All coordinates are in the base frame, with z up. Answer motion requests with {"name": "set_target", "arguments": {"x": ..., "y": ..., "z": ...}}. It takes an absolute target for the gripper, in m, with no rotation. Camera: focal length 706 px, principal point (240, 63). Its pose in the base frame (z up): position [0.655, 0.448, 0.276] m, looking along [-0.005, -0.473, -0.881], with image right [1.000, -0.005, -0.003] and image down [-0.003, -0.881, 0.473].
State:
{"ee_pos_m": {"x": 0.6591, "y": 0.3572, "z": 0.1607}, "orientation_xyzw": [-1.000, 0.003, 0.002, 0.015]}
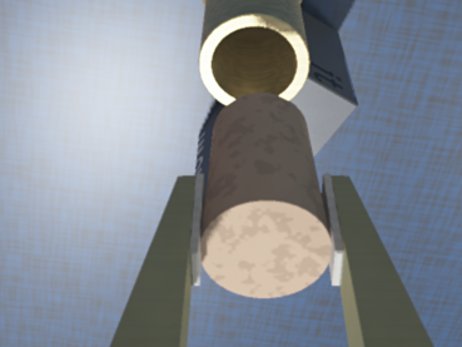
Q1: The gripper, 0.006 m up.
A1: {"name": "set_target", "arguments": {"x": 0.6591, "y": 0.3572, "z": 0.1667}}

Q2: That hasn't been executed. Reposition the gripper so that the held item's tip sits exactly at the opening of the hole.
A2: {"name": "set_target", "arguments": {"x": 0.6581, "y": 0.3580, "z": 0.1295}}
